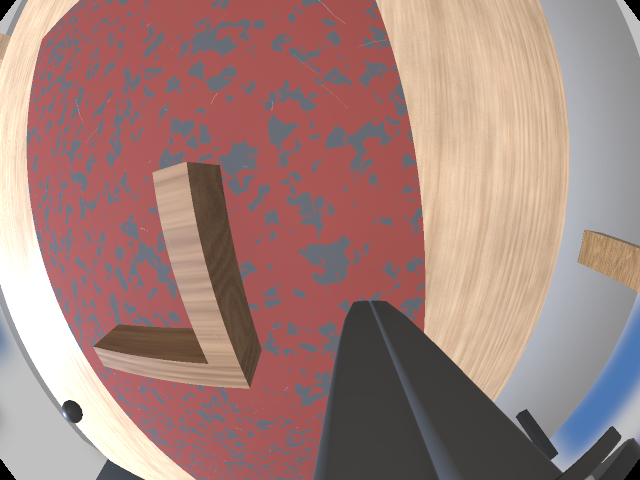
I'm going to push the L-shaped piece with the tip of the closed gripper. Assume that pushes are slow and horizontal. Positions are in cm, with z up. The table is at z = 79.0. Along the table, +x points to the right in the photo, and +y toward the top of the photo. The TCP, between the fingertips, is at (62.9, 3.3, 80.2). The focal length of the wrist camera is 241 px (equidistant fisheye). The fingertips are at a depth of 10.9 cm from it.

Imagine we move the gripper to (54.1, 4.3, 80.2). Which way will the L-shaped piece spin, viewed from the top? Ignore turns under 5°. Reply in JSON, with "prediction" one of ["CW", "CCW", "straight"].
{"prediction": "CCW"}

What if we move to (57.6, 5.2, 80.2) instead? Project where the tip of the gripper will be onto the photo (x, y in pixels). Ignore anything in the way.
(251, 265)

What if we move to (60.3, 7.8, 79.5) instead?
(311, 204)

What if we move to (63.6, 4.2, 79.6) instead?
(381, 281)
